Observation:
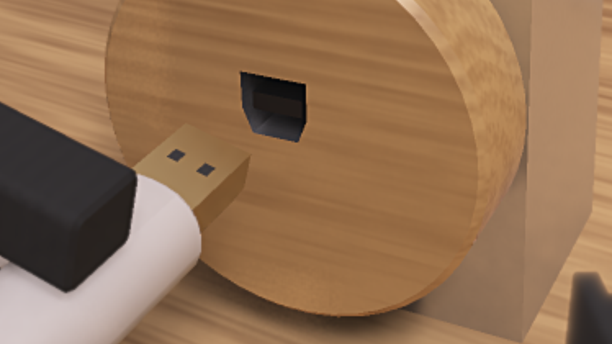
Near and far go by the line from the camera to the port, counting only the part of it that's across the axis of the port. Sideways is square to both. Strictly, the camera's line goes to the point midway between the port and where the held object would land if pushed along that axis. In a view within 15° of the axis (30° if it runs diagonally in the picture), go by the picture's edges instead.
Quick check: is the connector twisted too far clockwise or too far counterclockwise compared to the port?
clockwise

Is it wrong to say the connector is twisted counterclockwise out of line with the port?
Yes

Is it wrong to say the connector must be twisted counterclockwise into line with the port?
No
